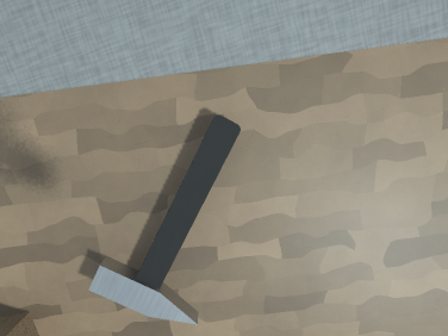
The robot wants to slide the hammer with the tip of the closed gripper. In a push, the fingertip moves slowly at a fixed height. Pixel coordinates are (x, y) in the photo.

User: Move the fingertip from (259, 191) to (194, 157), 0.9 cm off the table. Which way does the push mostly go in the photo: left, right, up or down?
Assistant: left

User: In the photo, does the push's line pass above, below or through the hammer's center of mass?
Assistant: Above it

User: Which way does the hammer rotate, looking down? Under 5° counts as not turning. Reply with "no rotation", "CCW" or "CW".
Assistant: CCW
